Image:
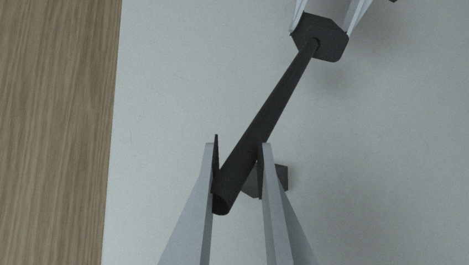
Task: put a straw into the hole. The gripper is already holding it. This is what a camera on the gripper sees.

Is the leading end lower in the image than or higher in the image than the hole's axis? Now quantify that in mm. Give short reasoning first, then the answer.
Leading end at [311, 44], hole at [313, 44]
Gap along the axis ≈ 2.1 mm
Pushed straight in, it lands at [310, 43]
Its miss has a component of 1.5 px up in the image
Scale that way ≈ 1.35 px/mm
Offset = 1.5 / 1.35 = 1.1 mm
So: 1.1 mm higher
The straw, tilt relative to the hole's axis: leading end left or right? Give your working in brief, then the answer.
Leading end at [311, 44]
50 mm back along its center line: [297, 67]
If it were straight, that would be at [328, 71]
The difference has a component of 30.4 px left
At about 1.67 px/mm, that's 30.4 / 1.67 = 18.2 mm
Its back end leans asin(18.2 / 50) = 21° that way, so its leading end points right
So: Right
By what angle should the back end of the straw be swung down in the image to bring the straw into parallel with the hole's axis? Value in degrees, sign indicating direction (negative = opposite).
1
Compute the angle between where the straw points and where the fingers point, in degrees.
21
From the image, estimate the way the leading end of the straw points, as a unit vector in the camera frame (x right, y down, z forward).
[0.37, -0.52, 0.77]
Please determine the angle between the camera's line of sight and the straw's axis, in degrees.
18
